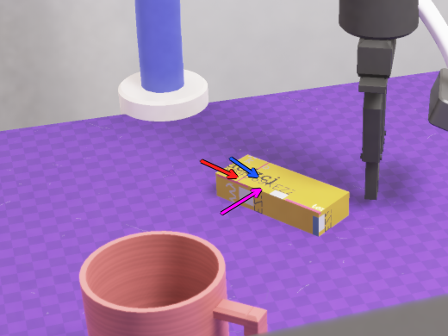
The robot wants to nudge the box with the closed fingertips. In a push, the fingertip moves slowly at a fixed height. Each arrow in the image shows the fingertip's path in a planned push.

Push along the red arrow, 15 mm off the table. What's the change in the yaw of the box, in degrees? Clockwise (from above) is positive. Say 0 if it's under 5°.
0
